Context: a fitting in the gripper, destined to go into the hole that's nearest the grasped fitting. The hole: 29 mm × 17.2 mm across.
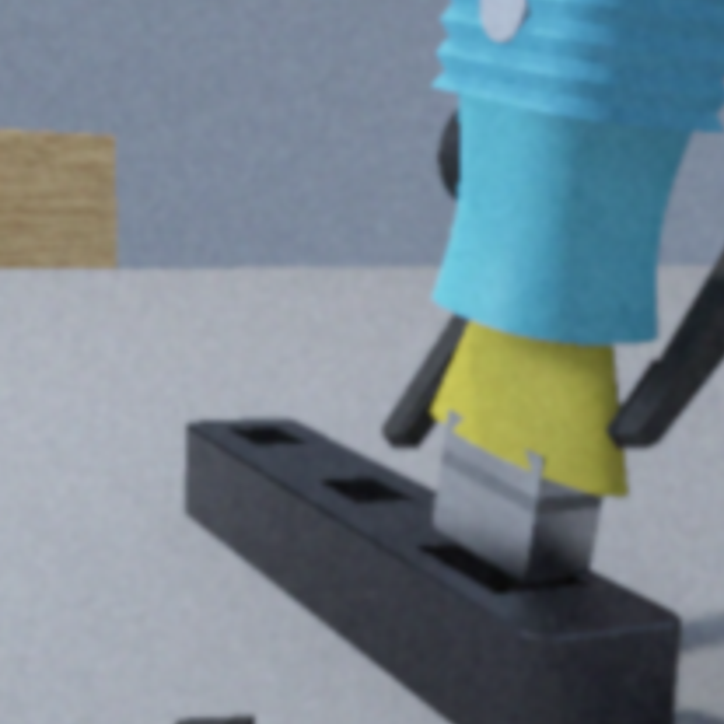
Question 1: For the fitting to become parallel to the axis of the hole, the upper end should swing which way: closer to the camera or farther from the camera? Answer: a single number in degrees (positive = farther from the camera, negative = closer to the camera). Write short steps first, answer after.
If it were straight, the fitting would be seen about 75° from end-on
It's seen about 70° from end-on
Its upper end leans 75 - 70 = 5° closer to the camera, so its tip points farther from the camera
So: 5
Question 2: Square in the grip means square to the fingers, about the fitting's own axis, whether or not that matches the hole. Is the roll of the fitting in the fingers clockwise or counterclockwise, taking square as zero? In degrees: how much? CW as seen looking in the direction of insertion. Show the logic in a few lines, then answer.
Across its tip, its midline runs from (477, 554) to (540, 546)
Square in the fingers, that would run from (481, 557) to (536, 544)
So it's rolled about 9° clockwise
So: 9 degrees clockwise
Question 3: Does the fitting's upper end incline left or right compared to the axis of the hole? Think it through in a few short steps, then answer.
Tip at (509, 550)
50 mm back along its center line: (554, 249)
If it were straight, that would be at (526, 244)
The difference has a component of 28.6 px right
At about 6.41 px/mm, that's 28.6 / 6.41 = 4.5 mm
Its upper end leans asin(4.5 / 50) = 5° that way, so its tip points left
So: right
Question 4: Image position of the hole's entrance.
(500, 565)
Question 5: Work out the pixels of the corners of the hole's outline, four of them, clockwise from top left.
(414, 546), (503, 538), (591, 584), (495, 595)
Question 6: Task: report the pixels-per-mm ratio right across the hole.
6.1
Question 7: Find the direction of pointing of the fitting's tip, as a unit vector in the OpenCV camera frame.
[-0.14, 0.95, 0.29]
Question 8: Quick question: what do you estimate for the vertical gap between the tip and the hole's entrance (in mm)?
1.7
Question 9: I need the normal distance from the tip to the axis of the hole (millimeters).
3.1
